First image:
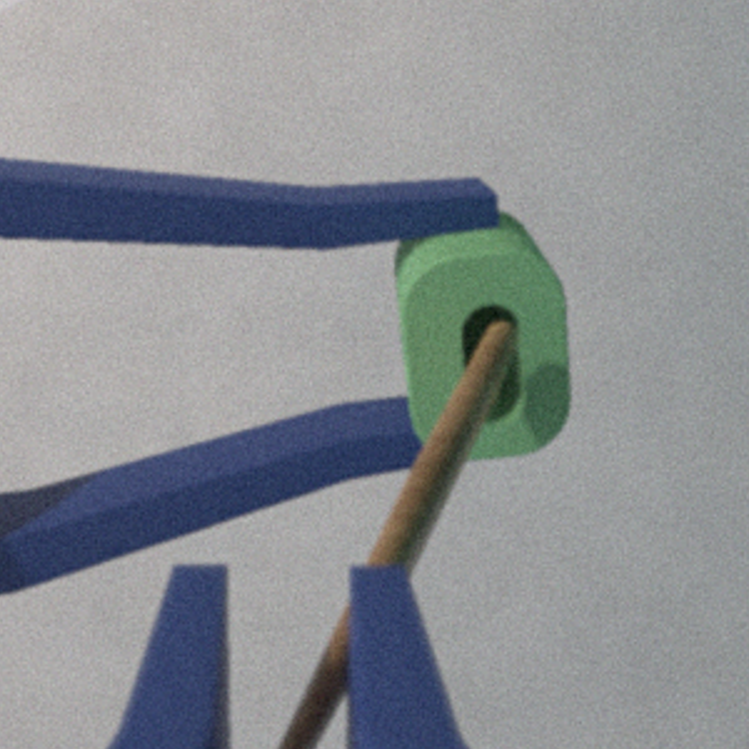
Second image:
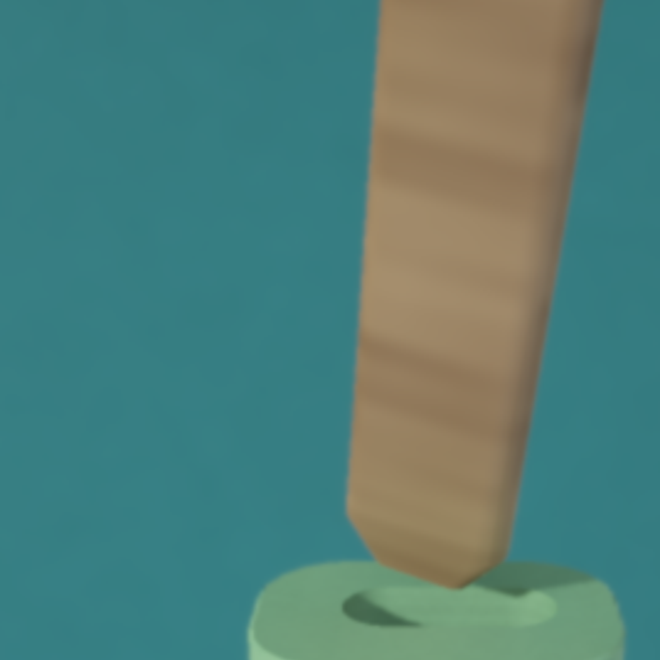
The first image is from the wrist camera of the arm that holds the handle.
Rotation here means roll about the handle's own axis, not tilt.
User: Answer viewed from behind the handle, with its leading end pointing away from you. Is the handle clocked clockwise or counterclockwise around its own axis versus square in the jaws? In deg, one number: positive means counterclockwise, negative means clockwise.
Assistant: -14.6
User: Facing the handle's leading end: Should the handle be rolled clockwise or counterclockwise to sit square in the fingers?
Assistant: clockwise
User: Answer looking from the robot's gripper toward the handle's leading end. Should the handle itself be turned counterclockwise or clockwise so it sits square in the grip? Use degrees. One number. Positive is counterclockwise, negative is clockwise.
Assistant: +14.6
